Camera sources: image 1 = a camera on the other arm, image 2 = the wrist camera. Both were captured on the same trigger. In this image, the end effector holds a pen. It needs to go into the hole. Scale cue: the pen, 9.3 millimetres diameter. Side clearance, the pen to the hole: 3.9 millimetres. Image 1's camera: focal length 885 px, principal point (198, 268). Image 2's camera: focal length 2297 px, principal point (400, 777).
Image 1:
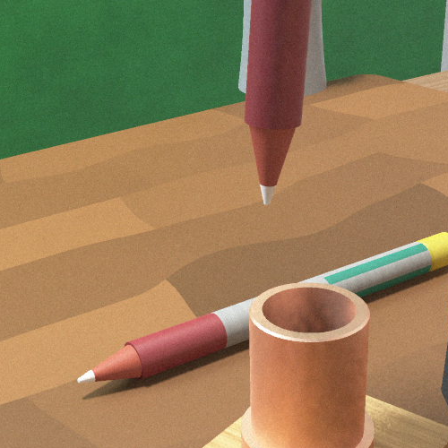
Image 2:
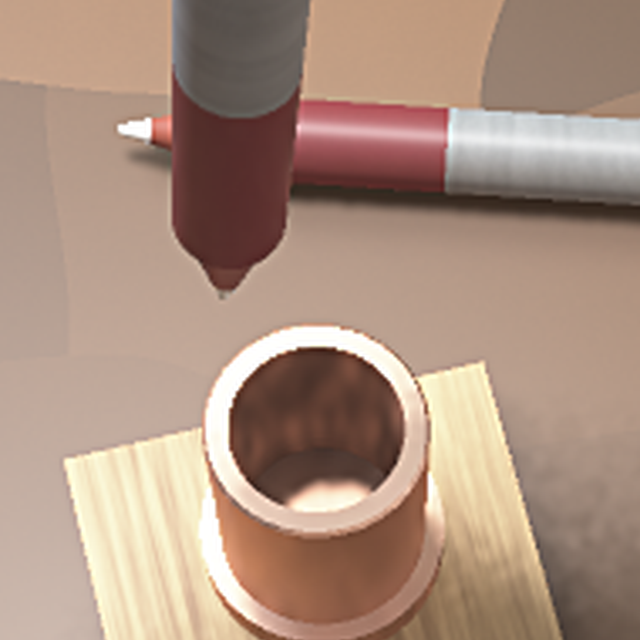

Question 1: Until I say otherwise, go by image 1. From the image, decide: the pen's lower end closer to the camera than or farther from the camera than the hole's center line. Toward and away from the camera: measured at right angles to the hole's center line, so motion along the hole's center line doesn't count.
Closer
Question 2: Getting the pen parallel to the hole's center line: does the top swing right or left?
Left
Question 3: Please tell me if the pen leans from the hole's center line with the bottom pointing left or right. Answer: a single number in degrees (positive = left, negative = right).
4
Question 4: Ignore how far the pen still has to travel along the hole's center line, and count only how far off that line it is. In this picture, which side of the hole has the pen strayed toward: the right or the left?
It has strayed toward the left.
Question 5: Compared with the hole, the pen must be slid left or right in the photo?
Right
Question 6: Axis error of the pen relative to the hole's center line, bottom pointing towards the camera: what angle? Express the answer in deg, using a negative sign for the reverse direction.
3
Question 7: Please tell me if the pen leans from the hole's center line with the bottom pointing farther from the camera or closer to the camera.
Closer
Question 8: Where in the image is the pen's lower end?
(266, 203)
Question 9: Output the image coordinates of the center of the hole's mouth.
(309, 309)
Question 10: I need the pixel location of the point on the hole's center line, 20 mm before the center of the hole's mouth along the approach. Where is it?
(310, 207)
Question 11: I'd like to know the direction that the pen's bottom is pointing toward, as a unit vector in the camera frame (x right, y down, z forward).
[-0.04, 0.91, 0.40]
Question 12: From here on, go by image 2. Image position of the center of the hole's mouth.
(316, 427)
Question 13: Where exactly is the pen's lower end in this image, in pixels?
(224, 295)
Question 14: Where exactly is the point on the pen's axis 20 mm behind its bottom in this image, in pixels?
(231, 180)
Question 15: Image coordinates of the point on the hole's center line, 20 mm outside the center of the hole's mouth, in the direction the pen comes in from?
(310, 335)
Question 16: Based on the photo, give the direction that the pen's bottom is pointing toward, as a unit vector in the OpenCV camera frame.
[-0.10, 0.24, 0.96]
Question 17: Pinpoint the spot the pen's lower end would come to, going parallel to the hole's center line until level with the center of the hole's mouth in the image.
(239, 399)
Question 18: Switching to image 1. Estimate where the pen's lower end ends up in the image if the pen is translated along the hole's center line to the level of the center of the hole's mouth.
(267, 315)
